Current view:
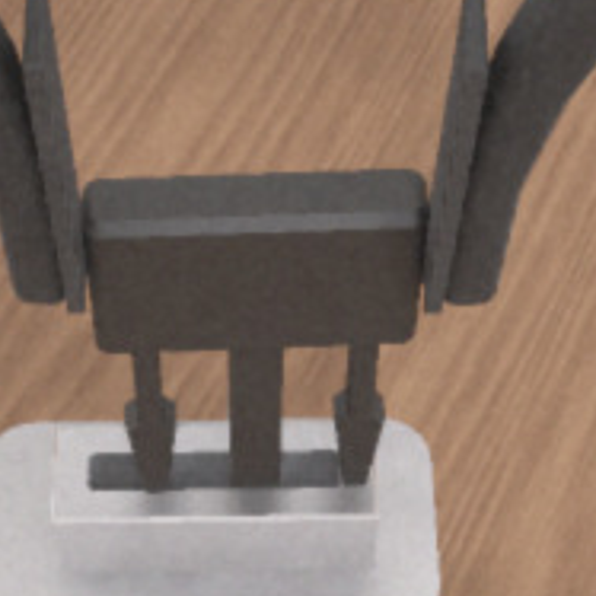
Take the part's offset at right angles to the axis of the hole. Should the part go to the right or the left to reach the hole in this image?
The left

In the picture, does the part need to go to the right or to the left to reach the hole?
It needs to go to the left.

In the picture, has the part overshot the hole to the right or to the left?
It has overshot to the right.

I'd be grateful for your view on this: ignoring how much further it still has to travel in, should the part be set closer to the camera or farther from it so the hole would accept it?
farther

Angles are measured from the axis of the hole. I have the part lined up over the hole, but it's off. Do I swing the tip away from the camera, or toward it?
Away from the camera.

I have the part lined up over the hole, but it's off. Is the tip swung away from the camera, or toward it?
Toward the camera.

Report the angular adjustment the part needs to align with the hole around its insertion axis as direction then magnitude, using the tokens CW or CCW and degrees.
CW 2

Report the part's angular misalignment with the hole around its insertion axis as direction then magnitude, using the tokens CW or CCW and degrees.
CCW 2

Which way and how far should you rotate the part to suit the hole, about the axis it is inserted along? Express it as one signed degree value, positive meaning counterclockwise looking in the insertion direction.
-2°

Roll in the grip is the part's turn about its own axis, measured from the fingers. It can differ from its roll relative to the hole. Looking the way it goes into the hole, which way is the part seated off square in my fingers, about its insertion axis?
Counterclockwise
